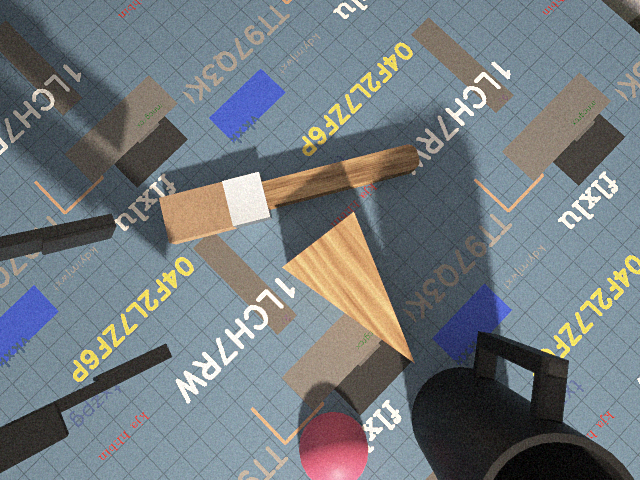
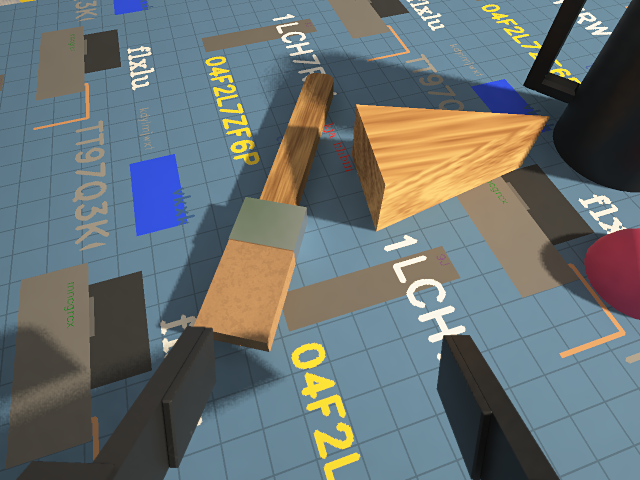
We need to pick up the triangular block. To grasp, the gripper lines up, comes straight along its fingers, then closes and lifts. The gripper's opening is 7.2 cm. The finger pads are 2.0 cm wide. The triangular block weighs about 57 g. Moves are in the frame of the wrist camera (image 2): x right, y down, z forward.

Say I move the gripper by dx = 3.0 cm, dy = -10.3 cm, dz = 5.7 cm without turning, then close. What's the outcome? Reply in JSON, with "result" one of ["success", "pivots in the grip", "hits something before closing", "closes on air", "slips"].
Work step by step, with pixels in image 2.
Open fingertips: [311, 96] and [468, 99]
Their height above the table: 5.3 cm
Way in: clear.
Between the pads: nothing. They close 1.1 cm to the side of it.
Answer: {"result": "closes on air"}

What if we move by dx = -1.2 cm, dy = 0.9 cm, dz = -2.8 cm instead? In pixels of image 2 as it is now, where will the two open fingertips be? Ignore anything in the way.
[140, 421] and [424, 431]

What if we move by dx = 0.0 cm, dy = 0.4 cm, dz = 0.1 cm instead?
[215, 365] and [438, 372]

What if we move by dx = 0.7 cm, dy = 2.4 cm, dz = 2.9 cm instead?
[251, 393] and [434, 400]

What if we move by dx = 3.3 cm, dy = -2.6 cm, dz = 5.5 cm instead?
[318, 263] and [477, 267]

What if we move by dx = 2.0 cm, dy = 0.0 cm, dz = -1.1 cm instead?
[273, 364] and [519, 373]

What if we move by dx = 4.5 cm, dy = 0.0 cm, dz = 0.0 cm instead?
[354, 354] and [580, 362]
